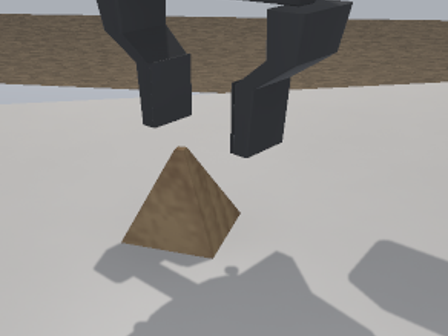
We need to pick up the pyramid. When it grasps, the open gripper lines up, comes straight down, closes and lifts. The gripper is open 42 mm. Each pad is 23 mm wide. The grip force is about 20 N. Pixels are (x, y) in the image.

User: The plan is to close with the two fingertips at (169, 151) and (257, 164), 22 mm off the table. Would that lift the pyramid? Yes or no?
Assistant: No
